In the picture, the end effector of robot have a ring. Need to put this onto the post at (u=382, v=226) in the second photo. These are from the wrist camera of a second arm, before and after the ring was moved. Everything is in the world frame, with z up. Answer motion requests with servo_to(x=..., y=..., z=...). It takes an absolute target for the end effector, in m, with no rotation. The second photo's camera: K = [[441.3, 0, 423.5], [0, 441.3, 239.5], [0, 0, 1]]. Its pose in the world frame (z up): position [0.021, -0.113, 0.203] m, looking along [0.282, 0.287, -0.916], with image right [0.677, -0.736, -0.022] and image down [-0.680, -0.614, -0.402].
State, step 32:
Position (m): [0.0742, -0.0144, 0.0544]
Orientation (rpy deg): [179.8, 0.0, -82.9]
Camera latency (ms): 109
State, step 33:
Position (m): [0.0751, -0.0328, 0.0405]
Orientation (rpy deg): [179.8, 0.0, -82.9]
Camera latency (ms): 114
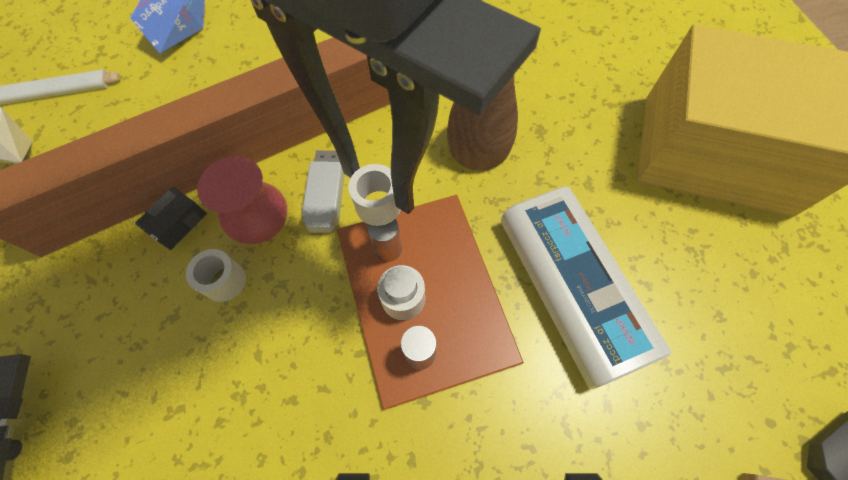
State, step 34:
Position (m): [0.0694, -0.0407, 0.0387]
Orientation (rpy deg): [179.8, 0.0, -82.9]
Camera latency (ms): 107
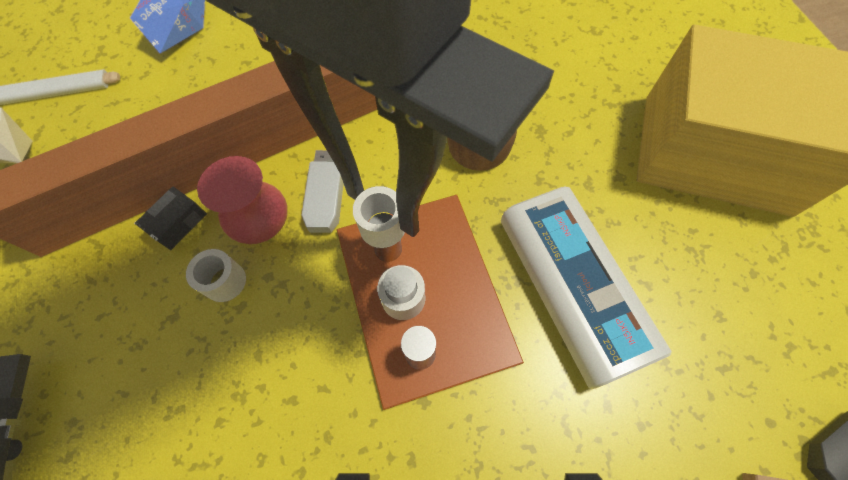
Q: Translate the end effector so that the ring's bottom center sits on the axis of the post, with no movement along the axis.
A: servo_to(x=0.0694, y=-0.0407, z=0.0387)
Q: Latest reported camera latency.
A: 107 ms
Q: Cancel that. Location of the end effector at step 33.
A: [0.0751, -0.0328, 0.0405]
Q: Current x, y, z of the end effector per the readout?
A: [0.0694, -0.0407, 0.0387]
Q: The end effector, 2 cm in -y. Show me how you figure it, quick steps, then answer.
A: Now at [0.0694, -0.0407, 0.0387]
Move by [0.0000, -0.0200, 0.0000]
x: 0.0694 + 0.0000 = 0.0694
y: -0.0407 - 0.0200 = -0.0607
z: 0.0387 + 0.0000 = 0.0387
Final answer: servo_to(x=0.0694, y=-0.0607, z=0.0387)
